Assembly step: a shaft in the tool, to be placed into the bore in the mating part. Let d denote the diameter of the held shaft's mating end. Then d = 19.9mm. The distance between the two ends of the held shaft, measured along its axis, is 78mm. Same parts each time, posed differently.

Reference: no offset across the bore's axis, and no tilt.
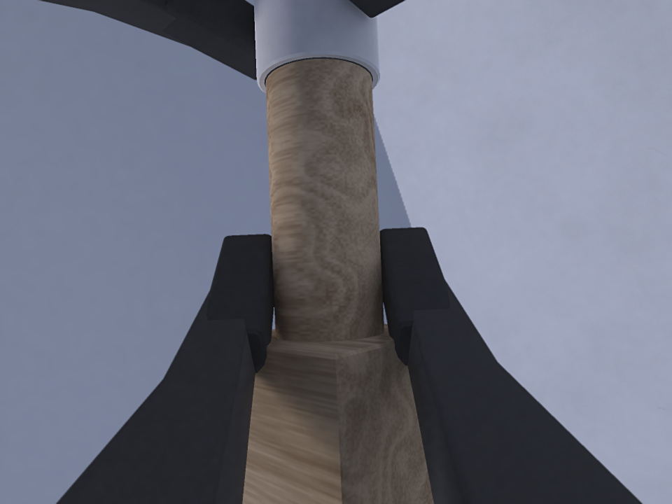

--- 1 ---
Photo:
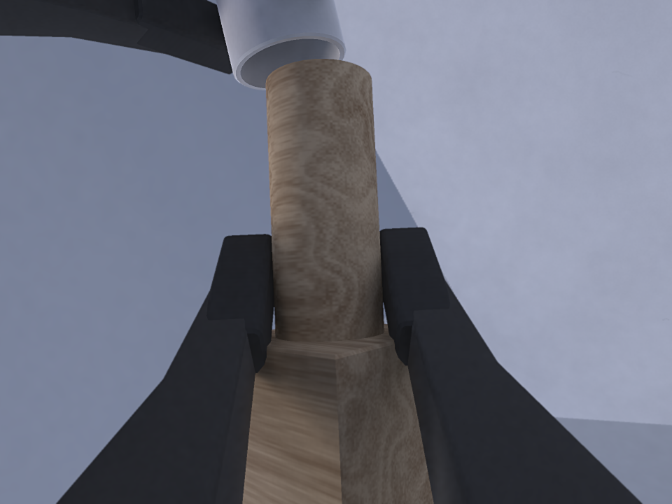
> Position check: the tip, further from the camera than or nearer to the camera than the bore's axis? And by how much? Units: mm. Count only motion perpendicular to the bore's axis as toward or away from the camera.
5.5 mm nearer
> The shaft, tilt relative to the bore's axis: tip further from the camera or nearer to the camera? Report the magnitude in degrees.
3° further
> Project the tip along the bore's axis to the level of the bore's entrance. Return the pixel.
(310, 47)
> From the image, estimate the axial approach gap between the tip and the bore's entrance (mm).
7.1

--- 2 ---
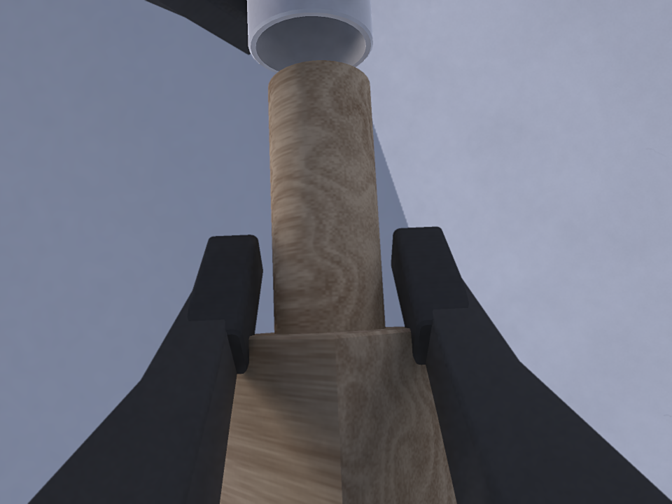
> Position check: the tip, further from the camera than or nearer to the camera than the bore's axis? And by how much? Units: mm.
4.6 mm further
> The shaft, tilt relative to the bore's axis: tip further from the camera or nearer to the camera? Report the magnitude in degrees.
4° further
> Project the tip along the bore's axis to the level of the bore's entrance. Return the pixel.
(318, 62)
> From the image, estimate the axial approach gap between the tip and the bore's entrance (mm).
5.5

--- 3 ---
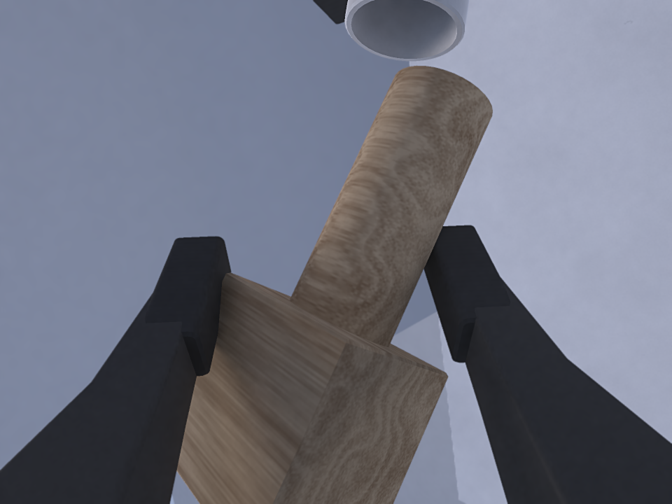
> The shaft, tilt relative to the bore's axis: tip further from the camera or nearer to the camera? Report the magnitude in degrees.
3° further
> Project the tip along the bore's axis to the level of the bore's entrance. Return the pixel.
(450, 38)
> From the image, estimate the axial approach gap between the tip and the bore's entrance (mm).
12.2
